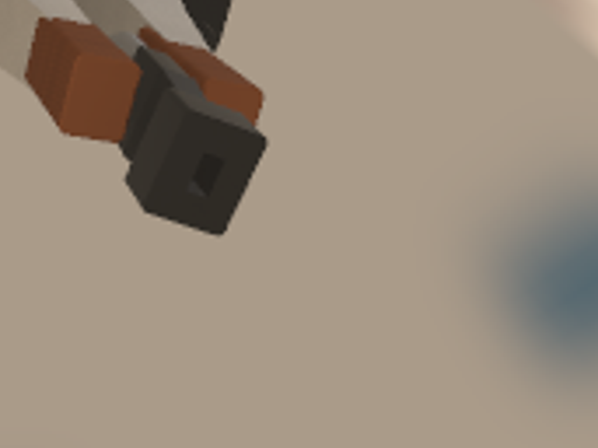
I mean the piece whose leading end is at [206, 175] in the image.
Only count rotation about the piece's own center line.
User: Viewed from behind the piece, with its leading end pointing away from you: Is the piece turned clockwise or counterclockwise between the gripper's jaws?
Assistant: Counterclockwise

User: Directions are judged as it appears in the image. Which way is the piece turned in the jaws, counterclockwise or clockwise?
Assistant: Clockwise

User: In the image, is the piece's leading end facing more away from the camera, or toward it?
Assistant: Toward
